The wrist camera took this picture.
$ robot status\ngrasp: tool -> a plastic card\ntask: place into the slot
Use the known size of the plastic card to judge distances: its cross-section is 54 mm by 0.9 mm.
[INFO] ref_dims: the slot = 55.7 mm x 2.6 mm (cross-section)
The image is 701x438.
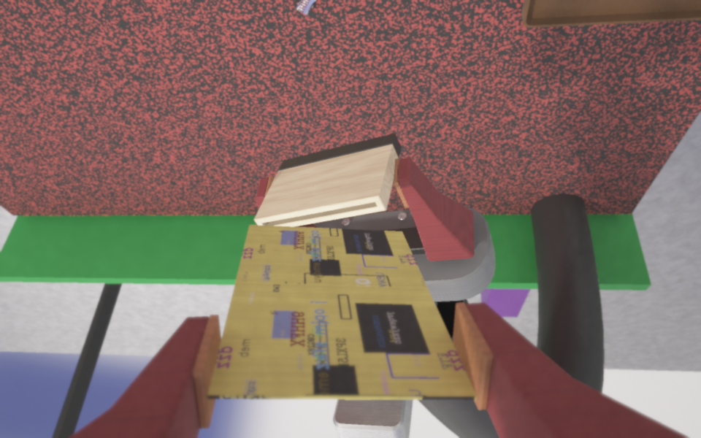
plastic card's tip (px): (327, 229)
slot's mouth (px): (316, 215)
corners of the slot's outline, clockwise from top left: (261, 223), (375, 202), (377, 207), (264, 227)
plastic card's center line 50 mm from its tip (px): (335, 303)
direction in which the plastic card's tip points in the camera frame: [-0.10, -0.36, 0.93]

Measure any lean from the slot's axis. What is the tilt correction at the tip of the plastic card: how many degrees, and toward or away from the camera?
27° toward the camera

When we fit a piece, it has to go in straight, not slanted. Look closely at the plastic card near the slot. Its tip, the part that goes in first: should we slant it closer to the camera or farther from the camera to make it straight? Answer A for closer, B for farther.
A

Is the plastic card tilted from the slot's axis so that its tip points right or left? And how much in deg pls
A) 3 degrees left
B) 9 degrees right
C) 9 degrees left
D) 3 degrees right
C

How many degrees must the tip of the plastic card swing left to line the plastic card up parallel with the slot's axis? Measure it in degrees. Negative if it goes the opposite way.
-9

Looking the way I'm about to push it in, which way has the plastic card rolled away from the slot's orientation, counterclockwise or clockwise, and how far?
Clockwise, 28°.

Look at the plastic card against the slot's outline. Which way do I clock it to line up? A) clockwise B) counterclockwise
B

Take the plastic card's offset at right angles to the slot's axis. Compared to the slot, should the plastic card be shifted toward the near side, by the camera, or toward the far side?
Toward the far side, 25.5 mm.

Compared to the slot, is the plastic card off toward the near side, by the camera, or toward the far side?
Toward the near side, 25.5 mm.

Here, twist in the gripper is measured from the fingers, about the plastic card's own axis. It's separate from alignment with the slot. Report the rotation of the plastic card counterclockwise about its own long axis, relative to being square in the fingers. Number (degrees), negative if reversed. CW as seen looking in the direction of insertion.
-5
